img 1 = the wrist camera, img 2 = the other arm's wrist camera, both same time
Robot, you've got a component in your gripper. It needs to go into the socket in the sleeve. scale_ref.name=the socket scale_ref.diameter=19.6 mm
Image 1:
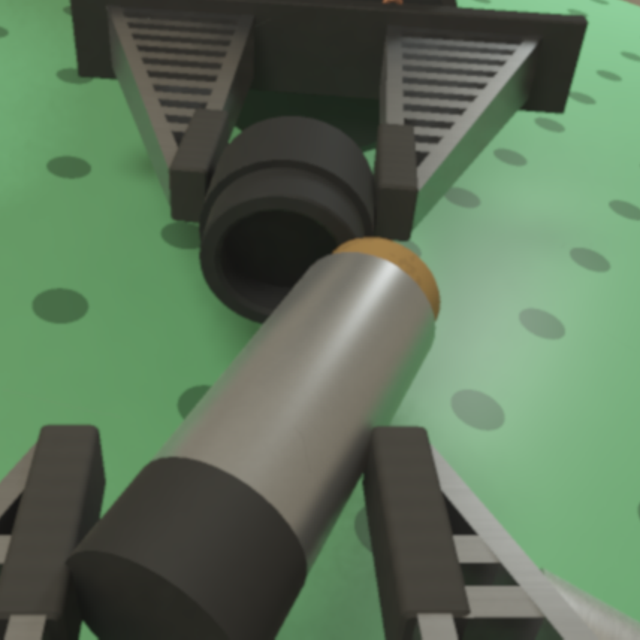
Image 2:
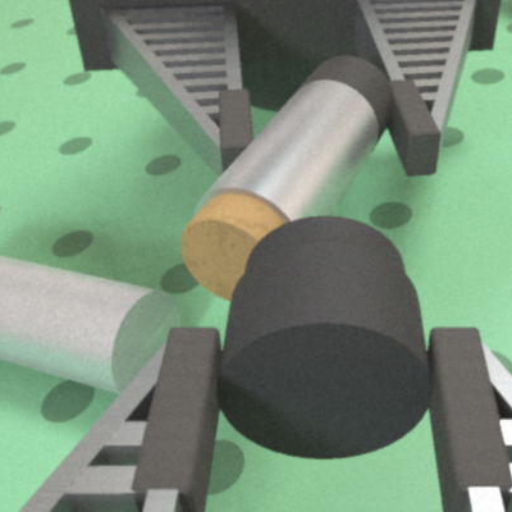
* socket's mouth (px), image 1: (280, 265)
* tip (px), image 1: (382, 288)
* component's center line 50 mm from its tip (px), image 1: (219, 529)
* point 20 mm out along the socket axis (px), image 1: (265, 348)
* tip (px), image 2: (228, 263)
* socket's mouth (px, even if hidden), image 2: (325, 277)
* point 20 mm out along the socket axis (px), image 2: (325, 204)
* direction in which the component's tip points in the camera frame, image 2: [-0.34, 0.55, -0.76]
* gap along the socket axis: 3.3 mm
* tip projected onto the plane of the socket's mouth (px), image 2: (225, 277)
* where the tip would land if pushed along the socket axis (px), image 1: (382, 275)

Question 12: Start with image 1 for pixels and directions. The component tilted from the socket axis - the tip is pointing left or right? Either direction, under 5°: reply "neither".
right

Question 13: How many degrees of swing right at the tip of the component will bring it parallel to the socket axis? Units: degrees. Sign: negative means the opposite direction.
-21

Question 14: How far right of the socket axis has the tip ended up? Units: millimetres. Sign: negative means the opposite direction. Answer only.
+16.3

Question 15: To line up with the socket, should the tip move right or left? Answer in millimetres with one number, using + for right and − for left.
-16.3
